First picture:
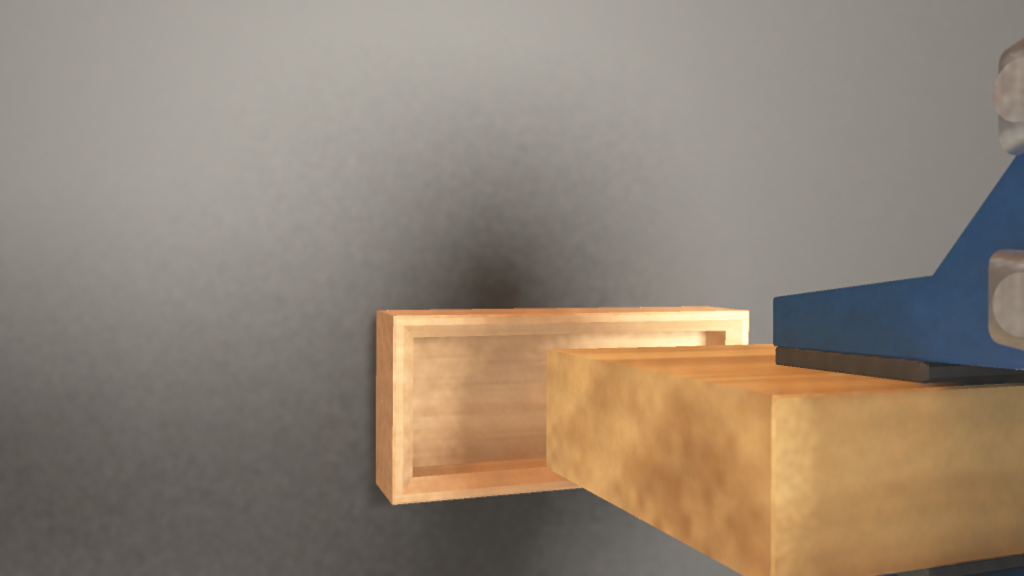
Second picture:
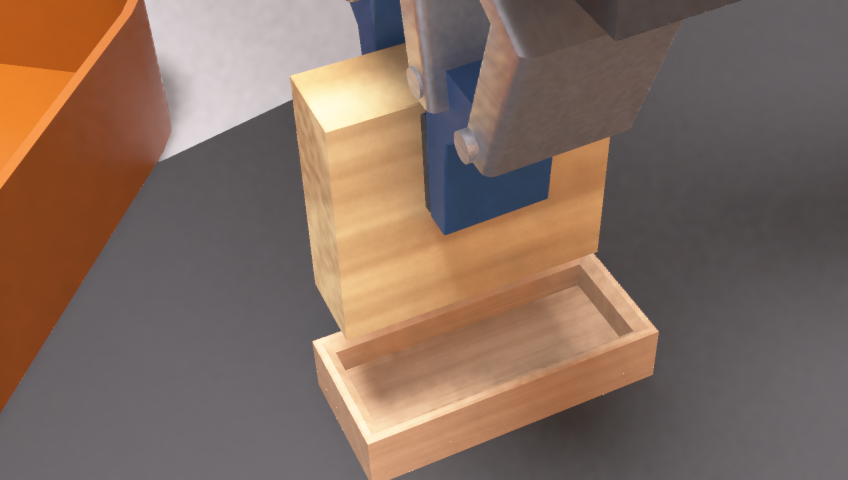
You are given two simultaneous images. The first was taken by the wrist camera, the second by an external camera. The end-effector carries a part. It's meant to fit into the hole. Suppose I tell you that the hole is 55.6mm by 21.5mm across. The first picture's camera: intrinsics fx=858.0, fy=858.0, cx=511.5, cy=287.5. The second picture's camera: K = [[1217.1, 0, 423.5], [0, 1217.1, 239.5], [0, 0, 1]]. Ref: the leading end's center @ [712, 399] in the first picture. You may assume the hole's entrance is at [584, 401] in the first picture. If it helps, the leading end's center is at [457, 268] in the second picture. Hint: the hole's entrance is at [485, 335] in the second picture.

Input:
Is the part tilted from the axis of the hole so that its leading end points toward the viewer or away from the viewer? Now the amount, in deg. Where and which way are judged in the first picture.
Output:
1° away

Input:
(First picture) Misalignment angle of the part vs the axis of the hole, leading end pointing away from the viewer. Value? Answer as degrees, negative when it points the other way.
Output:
+1

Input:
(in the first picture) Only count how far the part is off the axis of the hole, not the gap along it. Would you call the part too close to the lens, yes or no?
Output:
No

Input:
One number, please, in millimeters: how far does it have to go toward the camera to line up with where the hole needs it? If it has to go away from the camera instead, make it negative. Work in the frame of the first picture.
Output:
+5.8 mm

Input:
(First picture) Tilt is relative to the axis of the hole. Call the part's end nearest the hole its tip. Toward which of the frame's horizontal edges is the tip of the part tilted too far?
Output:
Toward the bottom edge

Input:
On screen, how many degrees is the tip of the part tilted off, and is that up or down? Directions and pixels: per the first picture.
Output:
2°, down

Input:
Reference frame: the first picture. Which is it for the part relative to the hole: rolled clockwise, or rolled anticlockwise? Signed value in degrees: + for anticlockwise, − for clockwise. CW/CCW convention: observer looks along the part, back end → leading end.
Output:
0
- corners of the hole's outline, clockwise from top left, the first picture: [416, 338], [732, 331], [730, 455], [415, 480]
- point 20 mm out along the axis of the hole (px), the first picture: [644, 424]
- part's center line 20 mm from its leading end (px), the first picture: [809, 422]
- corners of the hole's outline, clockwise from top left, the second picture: [334, 345], [579, 257], [634, 324], [377, 423]
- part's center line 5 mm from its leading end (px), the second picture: [457, 248]
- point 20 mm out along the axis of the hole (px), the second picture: [484, 262]
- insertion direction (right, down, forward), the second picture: [0.04, 0.73, 0.68]
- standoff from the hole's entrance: 25.2 mm
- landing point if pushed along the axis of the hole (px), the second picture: [459, 361]
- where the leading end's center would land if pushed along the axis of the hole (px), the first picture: [626, 375]

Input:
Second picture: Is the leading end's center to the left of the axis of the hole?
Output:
yes

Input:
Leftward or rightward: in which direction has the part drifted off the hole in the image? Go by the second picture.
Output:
Leftward
